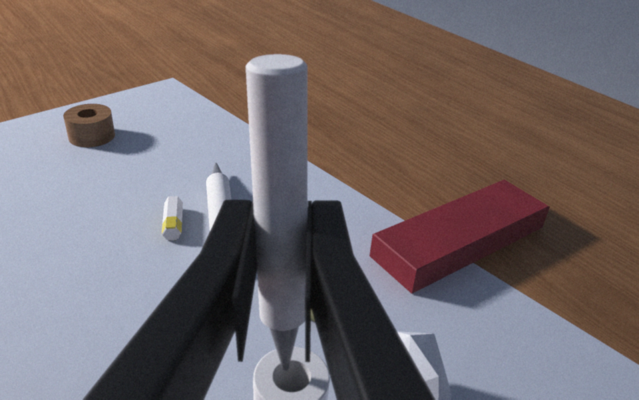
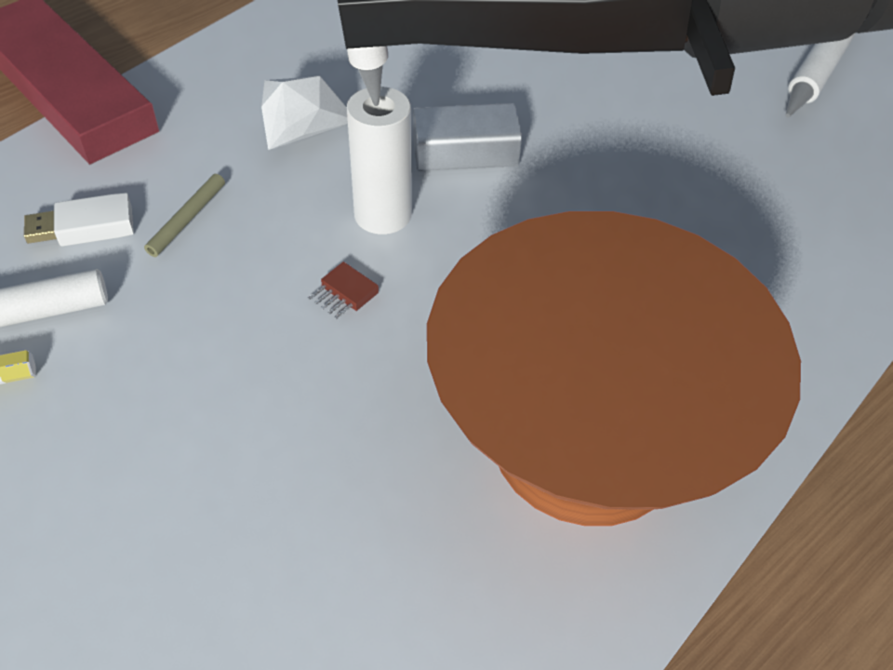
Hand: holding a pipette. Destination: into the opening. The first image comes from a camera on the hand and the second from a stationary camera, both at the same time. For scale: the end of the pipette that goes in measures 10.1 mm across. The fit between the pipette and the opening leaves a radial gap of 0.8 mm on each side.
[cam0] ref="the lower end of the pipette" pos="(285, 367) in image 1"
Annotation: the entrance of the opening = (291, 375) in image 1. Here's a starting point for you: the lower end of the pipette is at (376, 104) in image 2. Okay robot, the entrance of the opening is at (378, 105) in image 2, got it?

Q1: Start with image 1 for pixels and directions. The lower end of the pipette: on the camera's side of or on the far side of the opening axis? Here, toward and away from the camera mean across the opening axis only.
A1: Far side
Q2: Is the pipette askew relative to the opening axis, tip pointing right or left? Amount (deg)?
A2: Right, 3 deg
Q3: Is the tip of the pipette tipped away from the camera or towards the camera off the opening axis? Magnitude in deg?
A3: Towards, 5 deg
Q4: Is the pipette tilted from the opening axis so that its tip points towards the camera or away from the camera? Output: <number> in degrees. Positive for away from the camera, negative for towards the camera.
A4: -5
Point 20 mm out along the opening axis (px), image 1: (293, 331)
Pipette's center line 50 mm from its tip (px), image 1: (281, 229)
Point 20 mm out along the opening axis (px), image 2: (377, 59)
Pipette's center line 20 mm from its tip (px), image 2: (369, 59)
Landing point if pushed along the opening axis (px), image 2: (376, 109)
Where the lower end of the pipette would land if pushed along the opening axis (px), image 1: (285, 373)
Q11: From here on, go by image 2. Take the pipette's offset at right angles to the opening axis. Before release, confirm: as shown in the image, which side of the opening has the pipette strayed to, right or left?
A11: Left
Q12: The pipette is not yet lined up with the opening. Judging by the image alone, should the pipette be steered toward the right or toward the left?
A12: Toward the right
